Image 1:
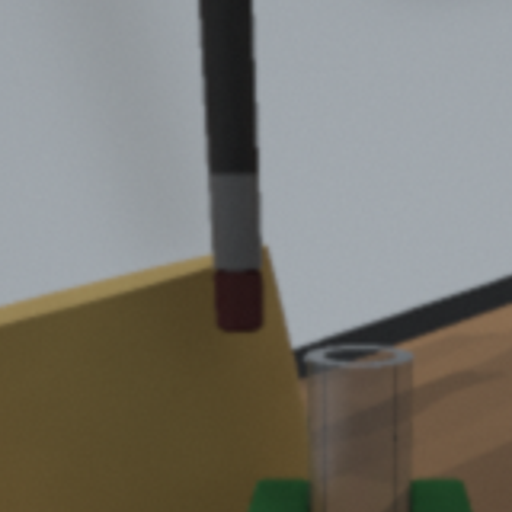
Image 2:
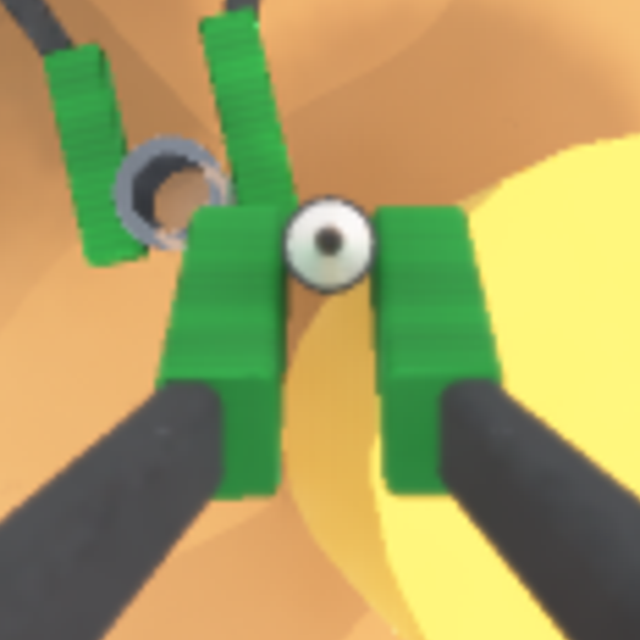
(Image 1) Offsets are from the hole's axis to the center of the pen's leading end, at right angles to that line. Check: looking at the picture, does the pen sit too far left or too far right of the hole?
Too far left
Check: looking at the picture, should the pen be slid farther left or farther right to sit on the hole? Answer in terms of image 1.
Farther right
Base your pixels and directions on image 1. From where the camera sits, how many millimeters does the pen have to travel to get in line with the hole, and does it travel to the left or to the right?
19.0 mm, to the right
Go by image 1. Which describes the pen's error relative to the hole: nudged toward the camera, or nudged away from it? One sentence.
It's nudged away from the camera.
